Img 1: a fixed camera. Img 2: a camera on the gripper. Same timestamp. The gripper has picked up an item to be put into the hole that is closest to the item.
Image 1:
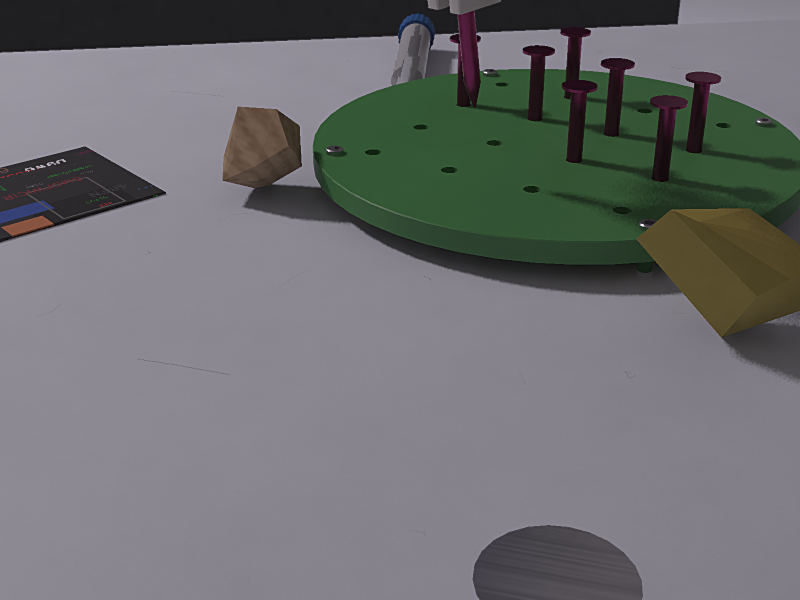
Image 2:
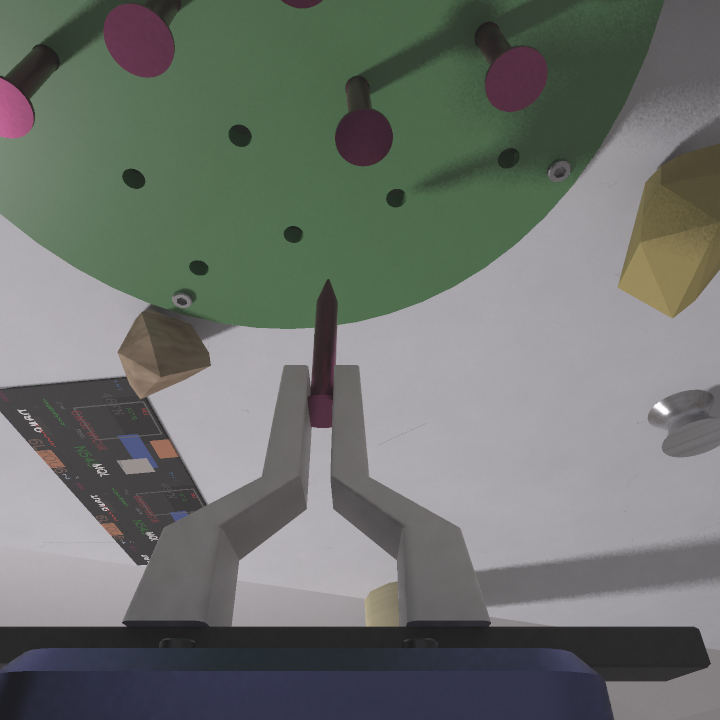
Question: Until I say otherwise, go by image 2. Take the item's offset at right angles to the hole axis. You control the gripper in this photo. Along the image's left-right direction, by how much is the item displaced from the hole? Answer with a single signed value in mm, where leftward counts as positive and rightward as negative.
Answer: -10.1 mm

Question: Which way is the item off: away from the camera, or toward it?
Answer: toward

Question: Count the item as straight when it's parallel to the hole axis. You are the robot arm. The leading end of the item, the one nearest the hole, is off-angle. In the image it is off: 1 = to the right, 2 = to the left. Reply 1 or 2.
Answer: 1

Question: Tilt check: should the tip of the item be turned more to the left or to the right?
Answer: left

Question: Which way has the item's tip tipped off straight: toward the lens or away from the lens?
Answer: Toward the lens, by 6°.

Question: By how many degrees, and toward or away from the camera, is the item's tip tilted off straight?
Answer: 6 degrees, toward the camera.
